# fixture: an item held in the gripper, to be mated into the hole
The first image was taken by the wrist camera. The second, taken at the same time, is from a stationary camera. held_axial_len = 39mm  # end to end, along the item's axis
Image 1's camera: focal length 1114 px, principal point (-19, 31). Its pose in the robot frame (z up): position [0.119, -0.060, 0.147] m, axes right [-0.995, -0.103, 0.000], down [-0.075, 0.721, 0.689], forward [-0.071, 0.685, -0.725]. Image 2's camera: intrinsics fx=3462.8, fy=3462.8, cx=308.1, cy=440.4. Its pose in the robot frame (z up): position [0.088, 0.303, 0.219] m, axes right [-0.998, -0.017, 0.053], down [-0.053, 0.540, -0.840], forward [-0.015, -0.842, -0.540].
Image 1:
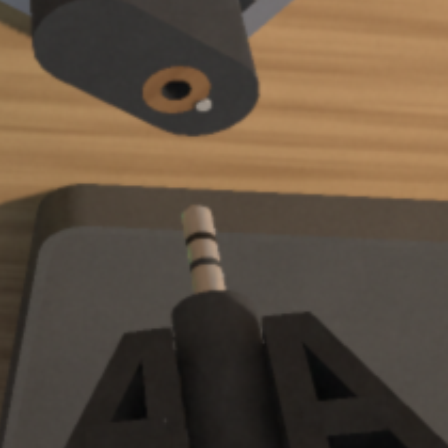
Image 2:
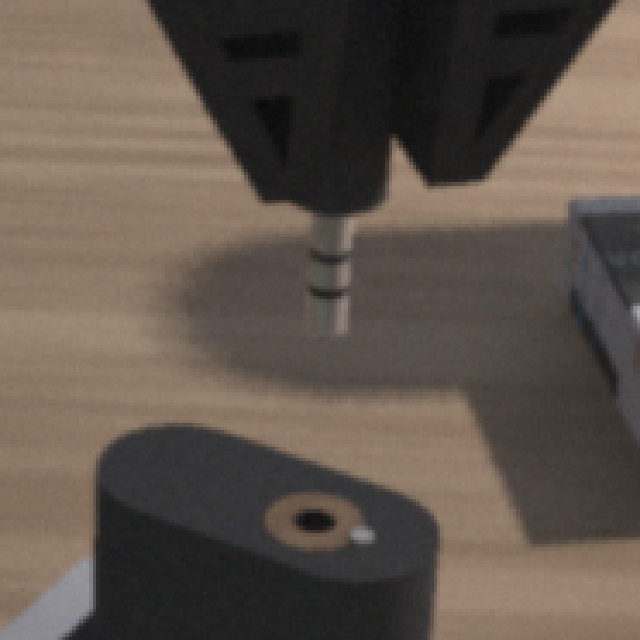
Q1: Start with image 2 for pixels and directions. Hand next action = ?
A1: It's lined up and straight, so push it straight in.
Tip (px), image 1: (195, 211)
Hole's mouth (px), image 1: (176, 90)
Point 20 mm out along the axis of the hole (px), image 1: (197, 211)
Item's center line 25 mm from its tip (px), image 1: (229, 405)
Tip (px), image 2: (325, 331)
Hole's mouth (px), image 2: (314, 521)
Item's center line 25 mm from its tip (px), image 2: (341, 73)
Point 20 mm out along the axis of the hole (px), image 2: (326, 331)
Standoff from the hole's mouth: 20 mm
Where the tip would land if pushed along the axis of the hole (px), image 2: (312, 522)
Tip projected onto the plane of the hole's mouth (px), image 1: (174, 90)

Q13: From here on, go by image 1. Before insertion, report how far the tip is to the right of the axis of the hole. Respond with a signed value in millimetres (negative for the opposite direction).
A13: 0
